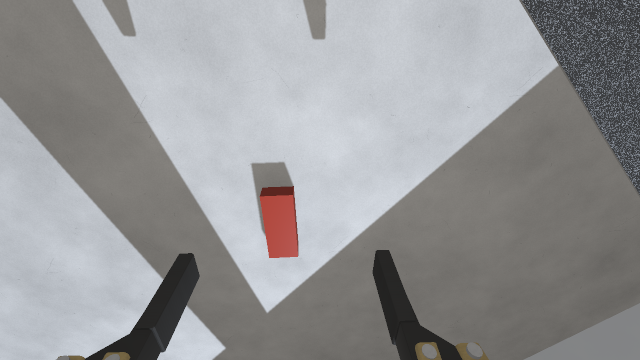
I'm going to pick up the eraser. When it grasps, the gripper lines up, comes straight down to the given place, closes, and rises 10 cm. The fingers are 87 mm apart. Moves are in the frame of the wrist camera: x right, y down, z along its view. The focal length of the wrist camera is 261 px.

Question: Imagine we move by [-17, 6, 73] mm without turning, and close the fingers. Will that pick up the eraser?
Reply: Yes.
